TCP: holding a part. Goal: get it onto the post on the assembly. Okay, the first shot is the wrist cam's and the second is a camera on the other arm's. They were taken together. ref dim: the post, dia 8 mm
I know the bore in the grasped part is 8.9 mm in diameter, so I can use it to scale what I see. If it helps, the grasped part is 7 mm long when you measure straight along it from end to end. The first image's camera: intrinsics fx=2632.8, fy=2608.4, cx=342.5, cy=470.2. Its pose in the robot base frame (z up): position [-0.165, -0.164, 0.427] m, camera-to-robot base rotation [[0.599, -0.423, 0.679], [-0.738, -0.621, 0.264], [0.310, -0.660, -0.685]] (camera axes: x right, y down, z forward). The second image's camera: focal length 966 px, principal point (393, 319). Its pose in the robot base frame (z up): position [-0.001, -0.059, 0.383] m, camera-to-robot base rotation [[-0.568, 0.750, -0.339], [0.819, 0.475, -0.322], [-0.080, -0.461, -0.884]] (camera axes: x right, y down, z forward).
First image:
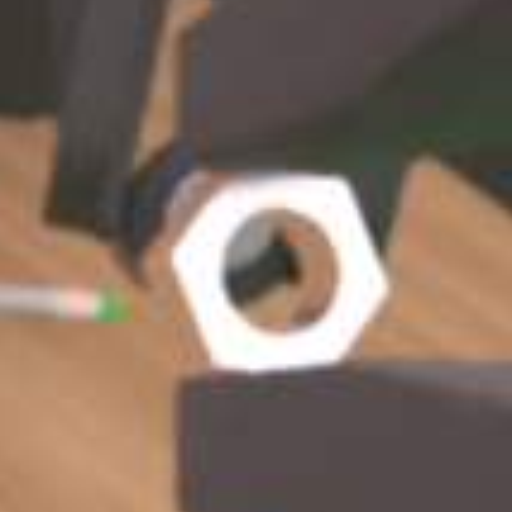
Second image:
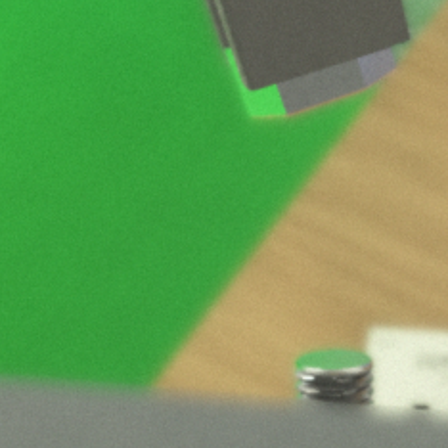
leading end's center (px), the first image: (241, 279)
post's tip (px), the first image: (223, 218)
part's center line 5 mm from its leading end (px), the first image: (270, 274)
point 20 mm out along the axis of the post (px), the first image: (240, 213)
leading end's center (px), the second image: (324, 95)
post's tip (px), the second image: (334, 358)
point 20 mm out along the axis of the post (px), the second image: (330, 147)
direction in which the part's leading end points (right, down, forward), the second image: [0.30, 0.88, 0.37]
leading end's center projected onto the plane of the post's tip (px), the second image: (329, 346)
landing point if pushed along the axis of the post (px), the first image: (221, 276)
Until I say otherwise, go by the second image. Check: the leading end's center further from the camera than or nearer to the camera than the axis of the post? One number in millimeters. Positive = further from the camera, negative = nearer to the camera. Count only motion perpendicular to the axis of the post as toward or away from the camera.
+4.5
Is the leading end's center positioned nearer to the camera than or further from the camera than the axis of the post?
further
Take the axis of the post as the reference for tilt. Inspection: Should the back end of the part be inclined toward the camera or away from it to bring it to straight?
The back end should be inclined 8° away from the camera.
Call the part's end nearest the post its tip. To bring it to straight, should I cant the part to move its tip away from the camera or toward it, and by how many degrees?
Tip toward the camera, 8°
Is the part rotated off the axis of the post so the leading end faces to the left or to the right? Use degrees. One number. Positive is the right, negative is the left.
+18
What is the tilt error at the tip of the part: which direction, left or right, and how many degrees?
Right, 18°
